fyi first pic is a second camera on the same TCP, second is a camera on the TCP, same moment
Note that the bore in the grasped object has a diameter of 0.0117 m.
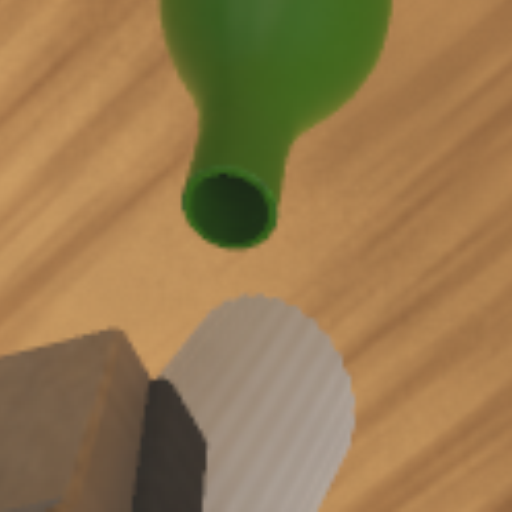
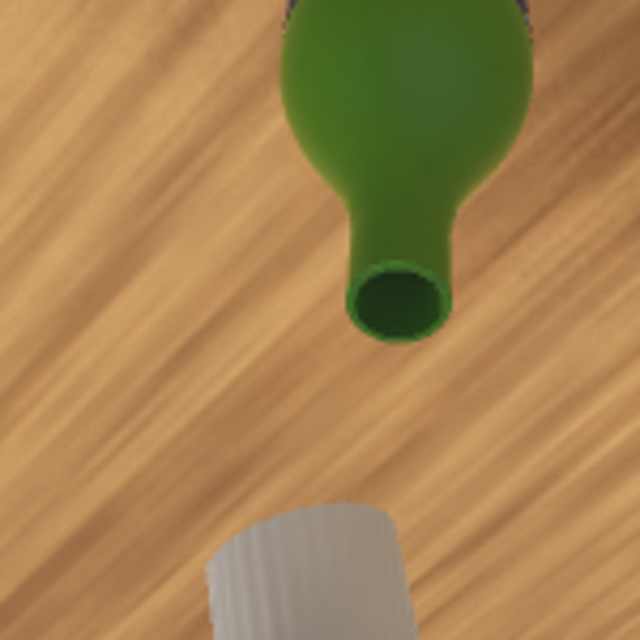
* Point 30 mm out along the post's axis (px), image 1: [173, 470]
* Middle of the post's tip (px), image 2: [398, 304]
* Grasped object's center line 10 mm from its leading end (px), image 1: [226, 457]
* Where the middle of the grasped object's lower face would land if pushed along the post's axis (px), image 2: [325, 330]

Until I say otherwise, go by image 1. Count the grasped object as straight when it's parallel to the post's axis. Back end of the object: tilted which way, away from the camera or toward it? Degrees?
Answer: Toward the camera, 14.3°

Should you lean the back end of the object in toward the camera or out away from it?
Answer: away

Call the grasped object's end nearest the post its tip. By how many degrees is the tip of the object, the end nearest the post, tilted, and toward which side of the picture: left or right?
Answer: 16.0° to the right

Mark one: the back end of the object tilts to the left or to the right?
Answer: left
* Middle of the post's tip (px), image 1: [229, 209]
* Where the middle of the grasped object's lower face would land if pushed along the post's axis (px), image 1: [297, 192]
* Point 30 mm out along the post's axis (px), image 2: [388, 594]
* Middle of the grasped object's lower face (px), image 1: [270, 389]
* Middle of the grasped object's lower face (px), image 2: [302, 550]

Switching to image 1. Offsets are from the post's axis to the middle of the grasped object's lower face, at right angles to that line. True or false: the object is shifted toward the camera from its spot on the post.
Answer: True

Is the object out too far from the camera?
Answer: No
